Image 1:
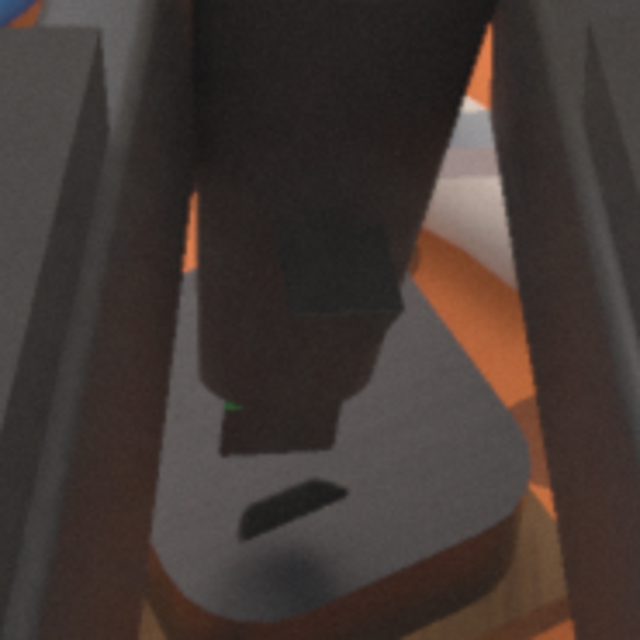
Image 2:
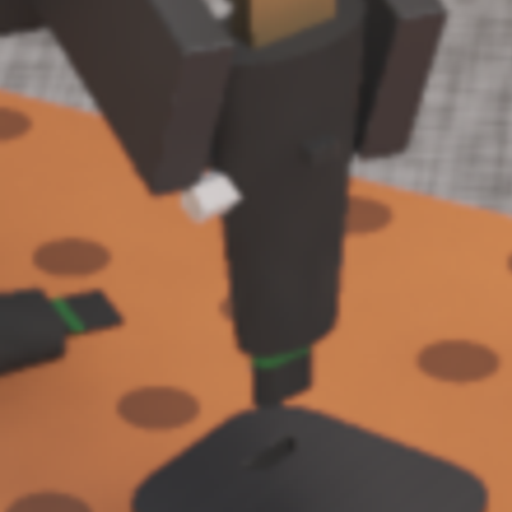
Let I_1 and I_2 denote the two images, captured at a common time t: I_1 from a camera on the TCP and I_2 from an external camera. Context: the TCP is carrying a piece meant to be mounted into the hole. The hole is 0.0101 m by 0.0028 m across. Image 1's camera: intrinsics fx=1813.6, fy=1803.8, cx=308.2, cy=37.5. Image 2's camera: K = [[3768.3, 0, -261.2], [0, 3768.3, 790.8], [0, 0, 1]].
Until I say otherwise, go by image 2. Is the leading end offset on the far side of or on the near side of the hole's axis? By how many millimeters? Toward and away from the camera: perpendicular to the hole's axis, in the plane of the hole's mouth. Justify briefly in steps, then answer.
Image 2: leading end at (287, 395), hole at (273, 454)
Image 1: leading end at (274, 444), hole at (288, 505)
Let g be the gap along the axis, d the offset away from image 2's camera, and s the offset to the right in image 2
s ≈ 1.3 mm
In image 2 it looks 7.1 mm out along the axis: 0.84 g + 0.54 d = 7.1
In image 1 it looks 4.7 mm out along the axis: 0.55 g - 0.74 d + 0.37 s = 4.7
Solving: g = 8.2 mm, d = 0.4 mm
=> Far side, 0.4 mm

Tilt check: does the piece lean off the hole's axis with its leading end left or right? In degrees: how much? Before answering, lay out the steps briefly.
Leading end at (287, 395)
50 mm back along its center line: (283, 30)
If it were straight, that would be at (305, 12)
The difference has a component of 21.2 px left
At about 9.05 px/mm, that's 21.2 / 9.05 = 2.3 mm
Its tail end leans asin(2.3 / 50) = 3° that way, so its leading end points right
=> Right, 3°

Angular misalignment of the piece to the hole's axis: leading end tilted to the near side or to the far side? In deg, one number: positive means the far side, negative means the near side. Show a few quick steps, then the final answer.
If it were straight, the piece would be seen about 58° from end-on
It's seen about 54° from end-on
Its tail end leans 58 - 54 = 4° to the near side, so its leading end points to the far side
=> +4

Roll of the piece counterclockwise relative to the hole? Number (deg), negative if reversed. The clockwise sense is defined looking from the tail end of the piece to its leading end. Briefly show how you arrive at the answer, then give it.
Across its leading end, its midline runs from (256, 409) to (318, 381)
Matched to the hole, that would run from (265, 414) to (309, 376)
So it's rolled about 19° clockwise
=> -19

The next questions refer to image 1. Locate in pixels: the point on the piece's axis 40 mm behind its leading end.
(334, 64)

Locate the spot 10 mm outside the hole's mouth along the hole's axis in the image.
(291, 433)

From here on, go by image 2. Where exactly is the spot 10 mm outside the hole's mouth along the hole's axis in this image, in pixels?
(276, 383)

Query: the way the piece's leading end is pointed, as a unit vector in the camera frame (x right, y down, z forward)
[0.11, 0.74, 0.66]

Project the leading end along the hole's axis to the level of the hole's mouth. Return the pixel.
(284, 452)

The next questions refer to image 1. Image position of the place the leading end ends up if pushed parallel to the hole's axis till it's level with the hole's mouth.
(272, 502)

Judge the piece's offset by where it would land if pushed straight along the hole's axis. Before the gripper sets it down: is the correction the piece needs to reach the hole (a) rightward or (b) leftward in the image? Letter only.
a

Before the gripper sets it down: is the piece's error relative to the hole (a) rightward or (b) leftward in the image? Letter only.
b
